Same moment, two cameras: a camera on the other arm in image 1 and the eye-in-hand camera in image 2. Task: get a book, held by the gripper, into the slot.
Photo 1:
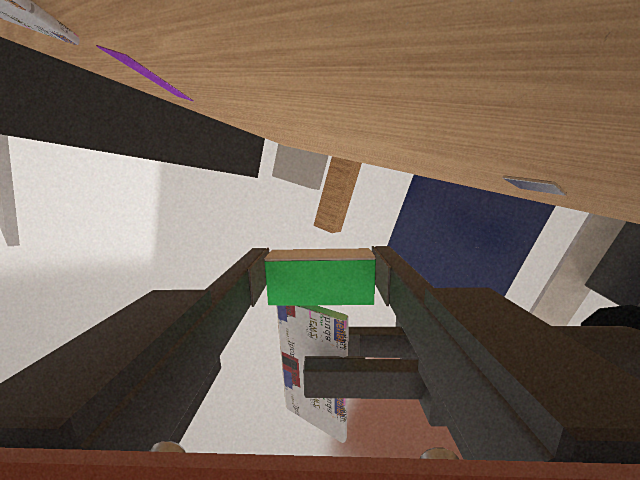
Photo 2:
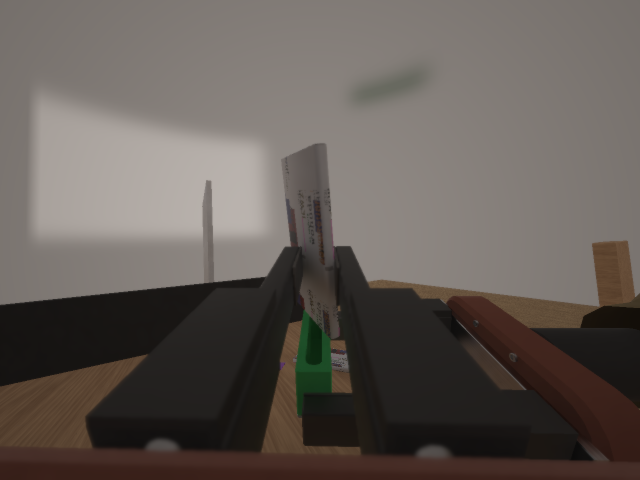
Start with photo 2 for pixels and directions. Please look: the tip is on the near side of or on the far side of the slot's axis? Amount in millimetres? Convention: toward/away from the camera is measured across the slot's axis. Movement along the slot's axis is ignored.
8.0 mm to the far side

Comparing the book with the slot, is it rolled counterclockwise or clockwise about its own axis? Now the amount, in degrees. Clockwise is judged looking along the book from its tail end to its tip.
28 degrees counterclockwise

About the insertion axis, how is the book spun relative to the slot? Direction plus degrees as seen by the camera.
CCW 28°

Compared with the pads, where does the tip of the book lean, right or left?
right

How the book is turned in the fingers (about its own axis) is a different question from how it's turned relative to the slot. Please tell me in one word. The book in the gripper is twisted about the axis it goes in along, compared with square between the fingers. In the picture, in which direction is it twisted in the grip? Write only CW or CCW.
CCW

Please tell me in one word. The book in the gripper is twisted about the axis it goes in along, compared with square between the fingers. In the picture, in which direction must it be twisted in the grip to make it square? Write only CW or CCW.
CW

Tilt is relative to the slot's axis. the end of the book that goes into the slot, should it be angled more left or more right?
left

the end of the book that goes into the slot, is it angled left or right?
right
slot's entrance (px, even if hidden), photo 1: (320, 297)
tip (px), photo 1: (309, 306)
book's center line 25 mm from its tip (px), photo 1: (310, 335)
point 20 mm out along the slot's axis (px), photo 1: (321, 323)
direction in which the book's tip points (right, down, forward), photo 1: [-0.03, -0.96, -0.29]
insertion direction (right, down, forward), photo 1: [-0.03, -0.98, -0.22]
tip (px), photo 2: (315, 315)
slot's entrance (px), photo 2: (315, 330)
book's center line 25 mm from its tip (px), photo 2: (312, 284)
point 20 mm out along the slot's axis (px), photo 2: (314, 304)
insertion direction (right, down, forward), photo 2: [0.02, 0.97, 0.23]
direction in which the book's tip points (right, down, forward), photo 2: [0.09, 0.97, 0.23]
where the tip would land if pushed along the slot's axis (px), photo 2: (315, 323)
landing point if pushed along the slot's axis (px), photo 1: (309, 297)

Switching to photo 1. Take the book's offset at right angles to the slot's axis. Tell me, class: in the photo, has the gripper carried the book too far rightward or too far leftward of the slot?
It has carried it too far leftward.

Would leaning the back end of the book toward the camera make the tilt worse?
No
